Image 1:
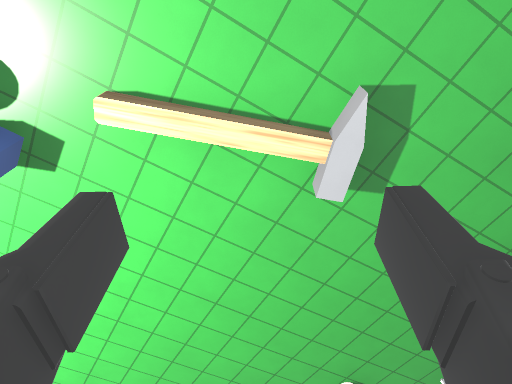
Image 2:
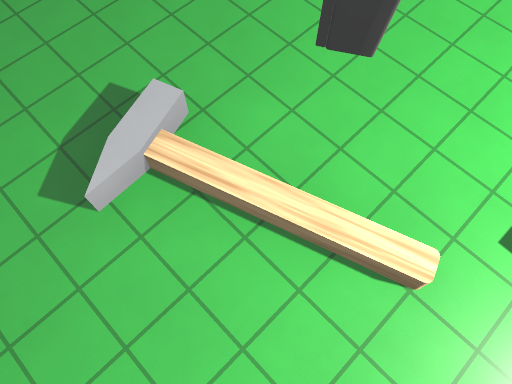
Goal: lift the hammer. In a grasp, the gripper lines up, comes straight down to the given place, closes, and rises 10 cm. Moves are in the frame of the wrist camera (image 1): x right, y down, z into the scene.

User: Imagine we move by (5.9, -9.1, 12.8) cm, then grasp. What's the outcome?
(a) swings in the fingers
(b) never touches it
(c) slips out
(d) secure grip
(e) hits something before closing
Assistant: b

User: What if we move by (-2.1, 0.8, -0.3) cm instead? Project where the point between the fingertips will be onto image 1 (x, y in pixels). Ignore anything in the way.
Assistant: (168, 250)

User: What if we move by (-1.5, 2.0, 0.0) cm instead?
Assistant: (194, 292)

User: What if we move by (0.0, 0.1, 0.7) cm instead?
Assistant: (249, 220)

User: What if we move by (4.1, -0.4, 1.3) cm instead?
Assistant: (381, 202)
